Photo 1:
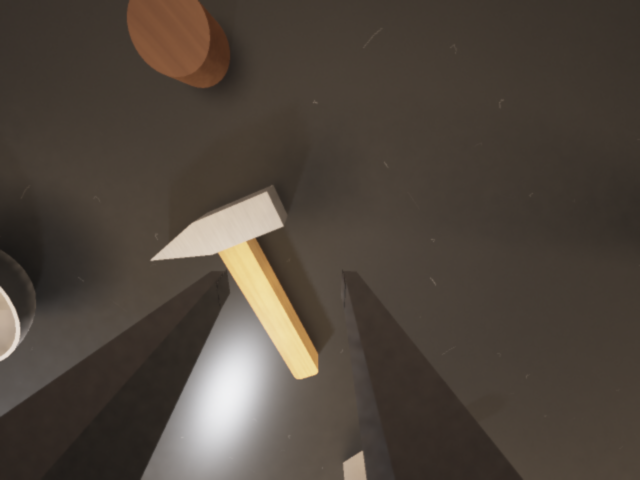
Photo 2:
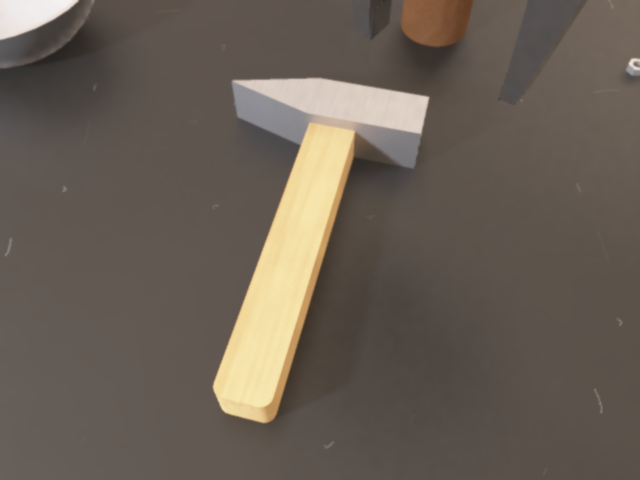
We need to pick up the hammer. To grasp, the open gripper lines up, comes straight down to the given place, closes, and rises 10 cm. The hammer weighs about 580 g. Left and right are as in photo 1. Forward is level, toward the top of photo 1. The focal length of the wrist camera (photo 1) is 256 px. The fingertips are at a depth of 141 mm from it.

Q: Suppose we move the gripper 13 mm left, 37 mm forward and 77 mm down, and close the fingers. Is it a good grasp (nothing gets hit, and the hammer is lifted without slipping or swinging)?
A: No.

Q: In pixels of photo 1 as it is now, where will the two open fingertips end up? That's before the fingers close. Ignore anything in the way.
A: (237, 187) and (317, 188)
